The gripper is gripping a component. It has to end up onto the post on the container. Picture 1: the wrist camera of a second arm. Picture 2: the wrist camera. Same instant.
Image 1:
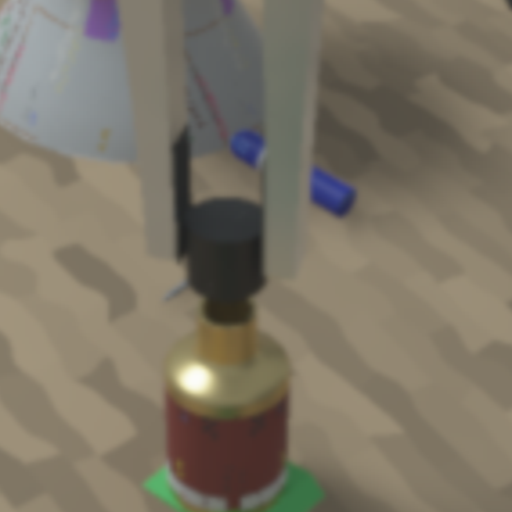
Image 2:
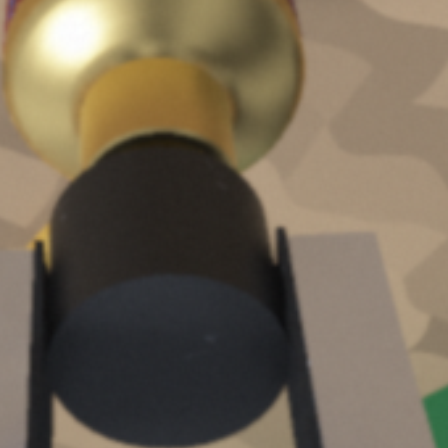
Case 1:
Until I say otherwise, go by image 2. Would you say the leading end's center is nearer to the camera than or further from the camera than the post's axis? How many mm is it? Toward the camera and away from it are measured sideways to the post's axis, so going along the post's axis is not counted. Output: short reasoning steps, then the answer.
Image 2: leading end at [156, 231], post at [160, 191]
Image 1: leading end at [226, 278], post at [227, 308]
Let g be the gap along the axis, d the offset away from image 2's camera, and s the offset to the right in image 2
s ≈ -0.5 mm
In image 2 it looks 3.4 mm out along the axis: 0.64 g + 0.77 d = 3.4
In image 1 it looks 6.6 mm out along the axis: 0.79 g - 0.59 d - 0.17 s = 6.6
Solving: g = 7.1 mm, d = -1.5 mm
Answer: 1.5 mm nearer
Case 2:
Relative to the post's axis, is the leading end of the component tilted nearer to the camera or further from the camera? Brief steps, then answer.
If it were straight, the component would be seen about 42° from end-on
It's seen about 40° from end-on
Its rear end leans 42 - 40 = 2° nearer to the camera, so its leading end points further from the camera
Answer: further
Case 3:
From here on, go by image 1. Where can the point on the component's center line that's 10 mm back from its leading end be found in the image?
[227, 241]
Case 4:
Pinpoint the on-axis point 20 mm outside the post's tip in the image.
[226, 236]
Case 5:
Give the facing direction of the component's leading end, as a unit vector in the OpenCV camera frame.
[0.09, 0.78, 0.62]
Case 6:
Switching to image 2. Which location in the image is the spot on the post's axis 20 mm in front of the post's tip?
[171, 353]
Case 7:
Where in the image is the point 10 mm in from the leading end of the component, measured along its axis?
[163, 311]
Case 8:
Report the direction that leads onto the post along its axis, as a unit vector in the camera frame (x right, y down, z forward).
[0.06, -0.58, 0.81]
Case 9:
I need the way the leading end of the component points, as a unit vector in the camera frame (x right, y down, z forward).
[0.05, -0.56, 0.83]
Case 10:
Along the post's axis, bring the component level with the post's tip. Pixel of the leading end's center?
[153, 178]
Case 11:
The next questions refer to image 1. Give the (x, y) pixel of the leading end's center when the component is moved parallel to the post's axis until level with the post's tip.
[226, 303]
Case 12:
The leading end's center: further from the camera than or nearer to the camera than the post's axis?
further
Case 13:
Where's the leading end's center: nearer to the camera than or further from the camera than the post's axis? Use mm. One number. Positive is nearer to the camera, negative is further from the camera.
-1.6
